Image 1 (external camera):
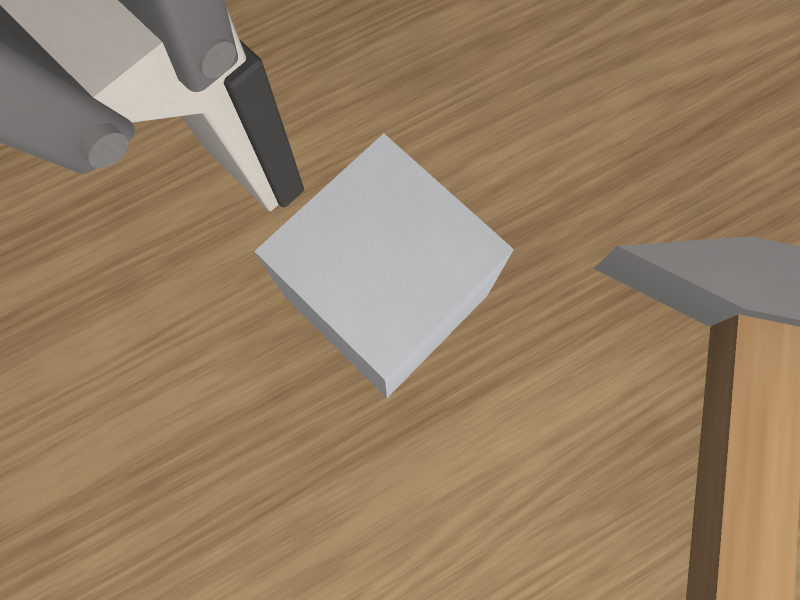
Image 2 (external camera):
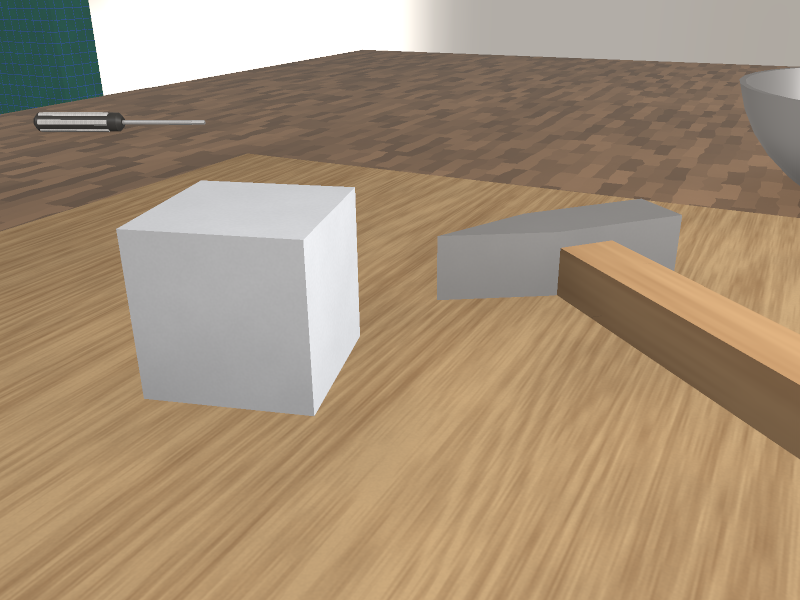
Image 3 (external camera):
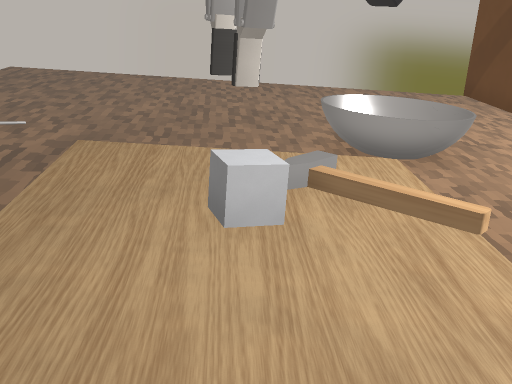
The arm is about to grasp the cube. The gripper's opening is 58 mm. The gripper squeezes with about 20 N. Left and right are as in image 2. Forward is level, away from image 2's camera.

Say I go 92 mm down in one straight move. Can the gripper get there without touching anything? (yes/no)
no
